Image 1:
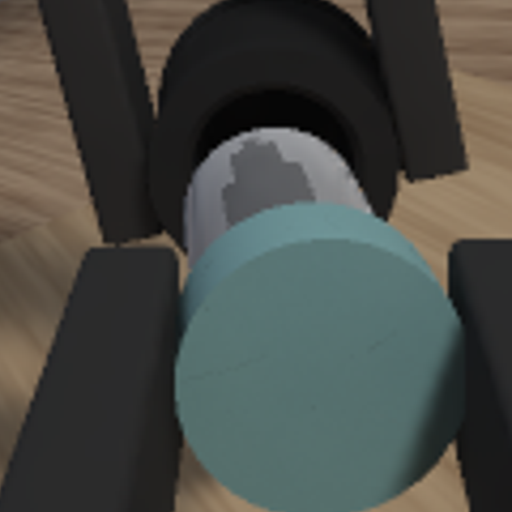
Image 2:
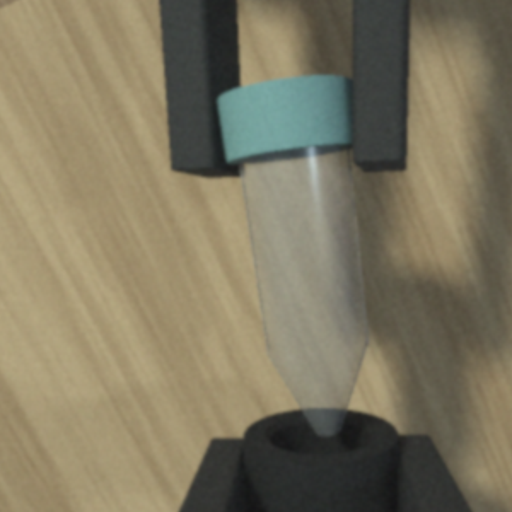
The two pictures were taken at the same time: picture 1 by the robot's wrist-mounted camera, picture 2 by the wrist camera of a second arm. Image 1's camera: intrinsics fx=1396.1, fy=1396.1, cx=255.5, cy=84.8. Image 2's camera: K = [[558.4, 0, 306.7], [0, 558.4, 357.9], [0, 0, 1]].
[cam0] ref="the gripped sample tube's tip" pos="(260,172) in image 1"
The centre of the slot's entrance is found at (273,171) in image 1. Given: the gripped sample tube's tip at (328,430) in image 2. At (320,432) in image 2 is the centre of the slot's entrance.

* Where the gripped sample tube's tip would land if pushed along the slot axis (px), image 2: (328,432)
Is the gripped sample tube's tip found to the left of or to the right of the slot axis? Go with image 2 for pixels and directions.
Right
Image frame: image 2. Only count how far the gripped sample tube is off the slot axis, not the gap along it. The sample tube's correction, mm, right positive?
-2 mm
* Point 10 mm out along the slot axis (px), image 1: (272,192)
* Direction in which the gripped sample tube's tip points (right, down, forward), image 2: [0.13, 0.96, 0.27]
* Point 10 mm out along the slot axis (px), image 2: (320,395)
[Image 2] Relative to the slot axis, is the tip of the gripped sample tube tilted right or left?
Right
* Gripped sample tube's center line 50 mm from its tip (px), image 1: (292,278)
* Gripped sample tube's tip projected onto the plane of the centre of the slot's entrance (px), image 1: (260,171)
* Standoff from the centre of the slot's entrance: 1 mm
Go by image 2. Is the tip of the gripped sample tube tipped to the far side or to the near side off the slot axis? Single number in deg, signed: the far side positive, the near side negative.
+2
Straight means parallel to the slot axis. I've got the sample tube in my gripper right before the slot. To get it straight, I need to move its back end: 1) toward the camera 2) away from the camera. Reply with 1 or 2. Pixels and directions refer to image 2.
2
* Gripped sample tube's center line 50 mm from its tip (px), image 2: (303,235)
